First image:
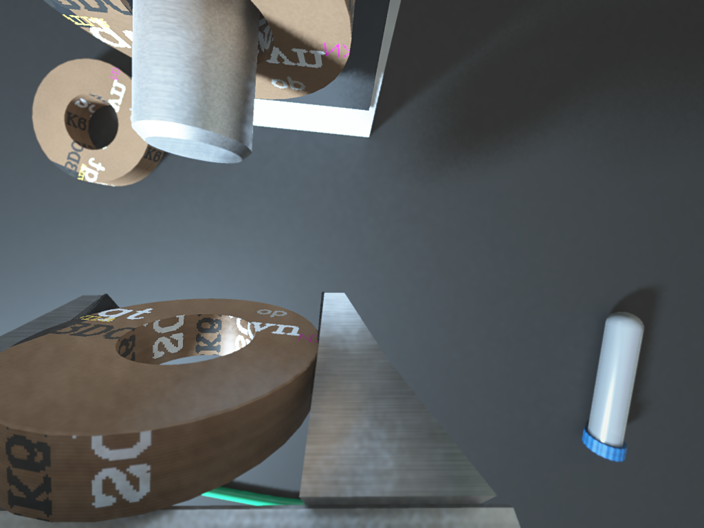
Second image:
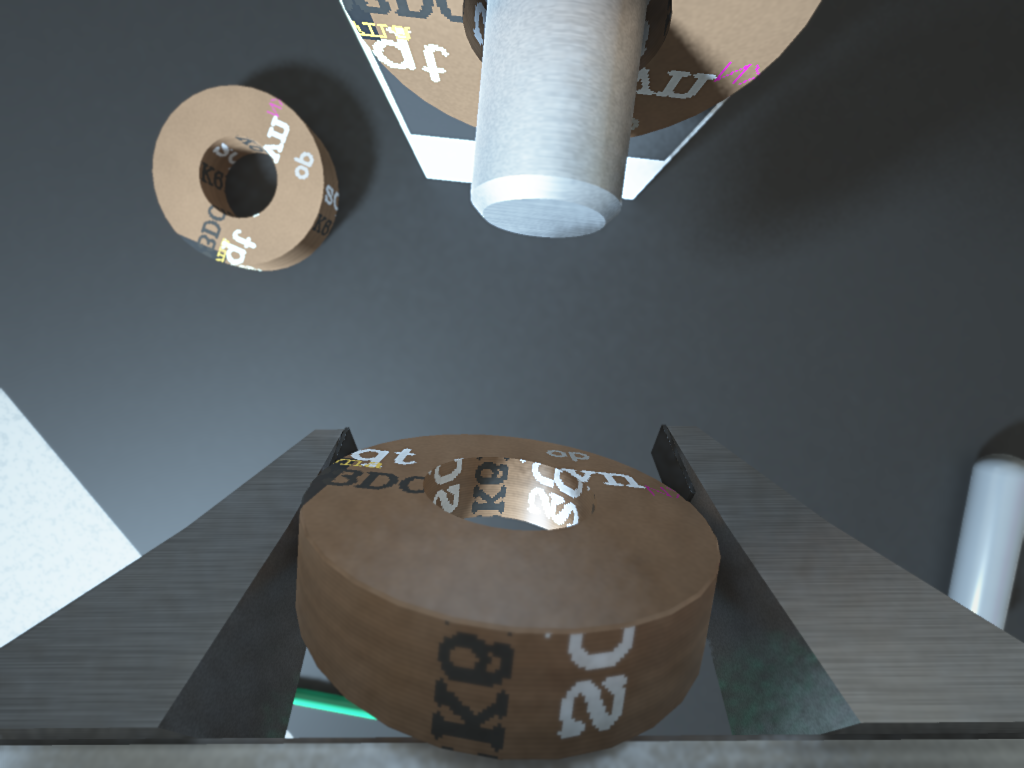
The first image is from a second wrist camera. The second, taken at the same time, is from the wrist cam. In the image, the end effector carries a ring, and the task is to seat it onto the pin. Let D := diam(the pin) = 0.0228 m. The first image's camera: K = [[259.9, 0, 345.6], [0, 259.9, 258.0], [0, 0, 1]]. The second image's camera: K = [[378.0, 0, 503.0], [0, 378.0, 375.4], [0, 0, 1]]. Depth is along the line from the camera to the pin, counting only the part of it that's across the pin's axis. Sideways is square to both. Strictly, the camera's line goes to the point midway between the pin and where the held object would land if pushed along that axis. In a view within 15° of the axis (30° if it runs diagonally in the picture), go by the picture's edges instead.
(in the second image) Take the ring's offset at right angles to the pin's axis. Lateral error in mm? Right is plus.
-0.8 mm
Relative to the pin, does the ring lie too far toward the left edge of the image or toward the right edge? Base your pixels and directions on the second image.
It lies too far toward the left edge.
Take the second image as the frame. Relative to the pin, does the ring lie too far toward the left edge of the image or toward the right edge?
It lies too far toward the left edge.
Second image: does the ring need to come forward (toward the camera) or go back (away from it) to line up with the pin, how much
forward, 2.4 mm
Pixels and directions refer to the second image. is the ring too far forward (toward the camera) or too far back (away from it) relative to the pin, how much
too far back, 2.4 mm
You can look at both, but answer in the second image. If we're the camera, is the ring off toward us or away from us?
away from us
